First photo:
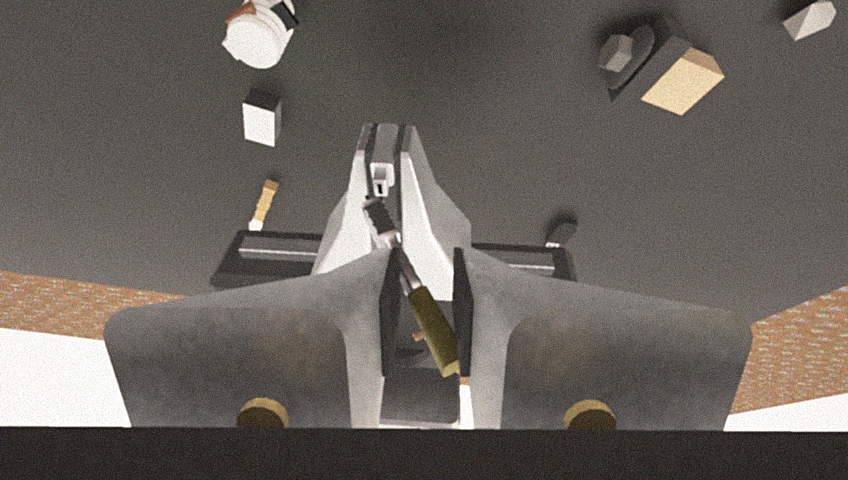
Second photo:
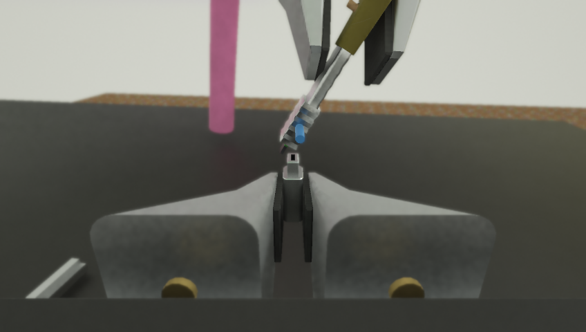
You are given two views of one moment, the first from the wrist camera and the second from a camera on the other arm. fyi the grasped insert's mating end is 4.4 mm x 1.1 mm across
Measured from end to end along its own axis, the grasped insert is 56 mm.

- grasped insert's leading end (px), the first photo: [366, 199]
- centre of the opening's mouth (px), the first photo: [380, 189]
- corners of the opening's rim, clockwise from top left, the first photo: [376, 183], [381, 183], [383, 194], [378, 194]
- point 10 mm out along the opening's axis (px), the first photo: [375, 215]
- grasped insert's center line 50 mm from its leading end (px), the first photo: [443, 344]
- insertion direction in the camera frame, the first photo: [0.07, -0.83, 0.55]
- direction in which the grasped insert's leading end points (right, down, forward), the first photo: [-0.44, -0.75, 0.49]
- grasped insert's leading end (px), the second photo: [281, 151]
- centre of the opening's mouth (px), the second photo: [293, 157]
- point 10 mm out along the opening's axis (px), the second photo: [293, 129]
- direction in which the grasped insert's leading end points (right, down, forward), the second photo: [-0.50, 0.77, 0.40]
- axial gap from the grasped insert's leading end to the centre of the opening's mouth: 3.0 mm
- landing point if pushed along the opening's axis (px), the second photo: [281, 159]
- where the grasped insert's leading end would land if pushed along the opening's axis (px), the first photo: [368, 191]

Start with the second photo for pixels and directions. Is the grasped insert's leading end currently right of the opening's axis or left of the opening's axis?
left

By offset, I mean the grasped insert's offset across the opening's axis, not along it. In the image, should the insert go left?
No

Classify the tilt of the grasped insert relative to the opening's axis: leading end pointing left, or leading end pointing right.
left

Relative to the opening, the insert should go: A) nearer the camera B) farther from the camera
B

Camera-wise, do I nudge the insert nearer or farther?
farther
